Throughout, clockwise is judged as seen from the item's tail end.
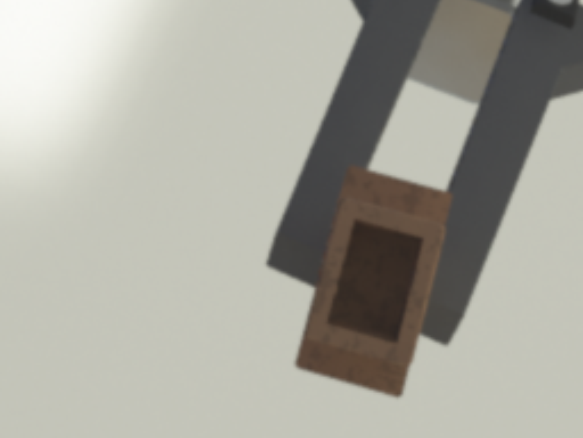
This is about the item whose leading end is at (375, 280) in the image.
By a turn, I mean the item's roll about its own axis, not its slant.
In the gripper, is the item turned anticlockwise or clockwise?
clockwise
